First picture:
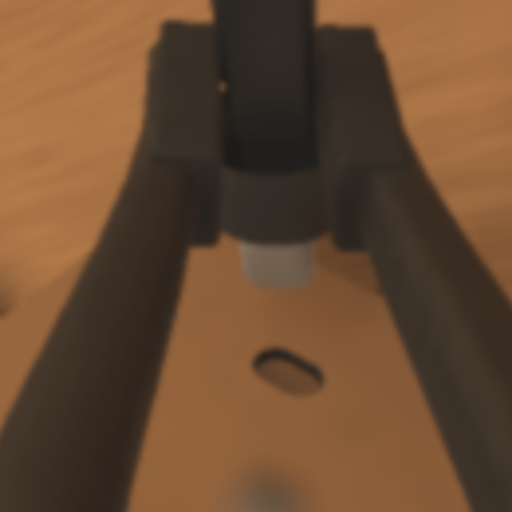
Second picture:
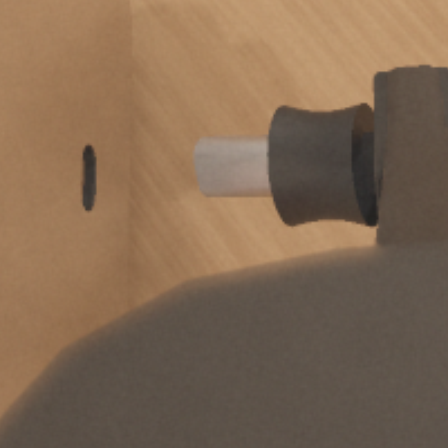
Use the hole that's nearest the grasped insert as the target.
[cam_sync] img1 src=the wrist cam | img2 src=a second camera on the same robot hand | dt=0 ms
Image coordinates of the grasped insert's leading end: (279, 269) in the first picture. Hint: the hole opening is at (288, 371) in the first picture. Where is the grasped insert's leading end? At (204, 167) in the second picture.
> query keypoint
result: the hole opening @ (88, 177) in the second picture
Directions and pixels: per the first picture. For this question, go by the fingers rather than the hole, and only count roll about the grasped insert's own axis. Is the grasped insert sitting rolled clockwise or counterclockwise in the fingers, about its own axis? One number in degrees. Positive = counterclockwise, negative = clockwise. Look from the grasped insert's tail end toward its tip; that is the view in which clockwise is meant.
-4
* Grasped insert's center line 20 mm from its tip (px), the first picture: (273, 164)

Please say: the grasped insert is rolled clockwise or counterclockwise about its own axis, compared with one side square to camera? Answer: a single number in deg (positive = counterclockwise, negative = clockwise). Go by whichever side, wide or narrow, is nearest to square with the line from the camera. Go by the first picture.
-5
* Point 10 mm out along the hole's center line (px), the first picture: (290, 312)
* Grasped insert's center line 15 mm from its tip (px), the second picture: (296, 165)
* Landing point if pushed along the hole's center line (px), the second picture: (82, 174)

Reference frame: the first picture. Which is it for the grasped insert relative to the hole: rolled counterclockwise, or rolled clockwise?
Counterclockwise

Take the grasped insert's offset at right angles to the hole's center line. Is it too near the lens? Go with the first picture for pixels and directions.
Yes

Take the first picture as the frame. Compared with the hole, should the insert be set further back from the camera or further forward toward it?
Further back
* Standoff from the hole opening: 18.9 mm
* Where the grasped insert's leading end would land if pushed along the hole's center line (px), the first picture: (274, 384)

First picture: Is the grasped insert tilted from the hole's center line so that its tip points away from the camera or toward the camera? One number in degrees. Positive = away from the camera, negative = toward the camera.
14

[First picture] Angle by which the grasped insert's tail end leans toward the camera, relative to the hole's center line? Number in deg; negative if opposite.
14
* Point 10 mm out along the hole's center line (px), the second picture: (152, 173)
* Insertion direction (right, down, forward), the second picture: [-0.99, 0.08, 0.09]
